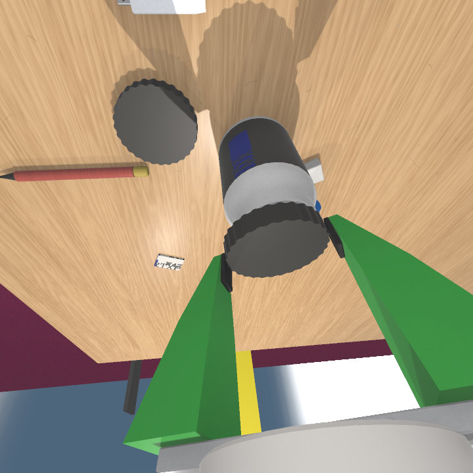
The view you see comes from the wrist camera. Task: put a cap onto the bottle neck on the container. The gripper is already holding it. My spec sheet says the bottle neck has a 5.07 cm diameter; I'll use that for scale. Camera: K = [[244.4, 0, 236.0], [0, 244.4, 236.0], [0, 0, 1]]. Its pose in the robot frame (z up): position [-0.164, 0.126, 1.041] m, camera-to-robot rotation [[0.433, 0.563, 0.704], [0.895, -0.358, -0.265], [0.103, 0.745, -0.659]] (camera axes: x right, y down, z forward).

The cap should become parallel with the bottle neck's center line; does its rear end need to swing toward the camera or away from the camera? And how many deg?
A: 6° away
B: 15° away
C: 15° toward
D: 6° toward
D
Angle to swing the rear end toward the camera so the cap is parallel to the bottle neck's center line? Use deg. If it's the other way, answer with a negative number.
6
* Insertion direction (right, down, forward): [-0.10, -0.75, 0.66]
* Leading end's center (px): (272, 236)
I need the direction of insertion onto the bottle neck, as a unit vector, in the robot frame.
[0.00, 0.00, -1.00]
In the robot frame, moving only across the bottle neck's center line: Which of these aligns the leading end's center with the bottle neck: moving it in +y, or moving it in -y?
+y
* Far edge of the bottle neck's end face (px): (283, 254)
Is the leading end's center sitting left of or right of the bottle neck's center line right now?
Left
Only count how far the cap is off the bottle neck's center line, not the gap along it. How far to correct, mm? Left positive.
-4 mm
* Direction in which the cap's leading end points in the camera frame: [-0.15, -0.80, 0.58]
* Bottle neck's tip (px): (277, 231)
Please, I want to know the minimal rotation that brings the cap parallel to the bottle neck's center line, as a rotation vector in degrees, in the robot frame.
[0, -6, 0]
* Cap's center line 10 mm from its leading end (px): (277, 251)
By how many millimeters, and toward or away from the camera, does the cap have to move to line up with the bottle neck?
4 mm away from the camera.
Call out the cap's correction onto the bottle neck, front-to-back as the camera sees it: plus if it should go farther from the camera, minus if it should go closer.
+4 mm
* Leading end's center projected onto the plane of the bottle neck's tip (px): (270, 228)
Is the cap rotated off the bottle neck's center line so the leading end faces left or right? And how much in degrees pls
1° left
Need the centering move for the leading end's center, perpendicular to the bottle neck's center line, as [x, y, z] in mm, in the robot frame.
[4.9, 2.8, 0.0]
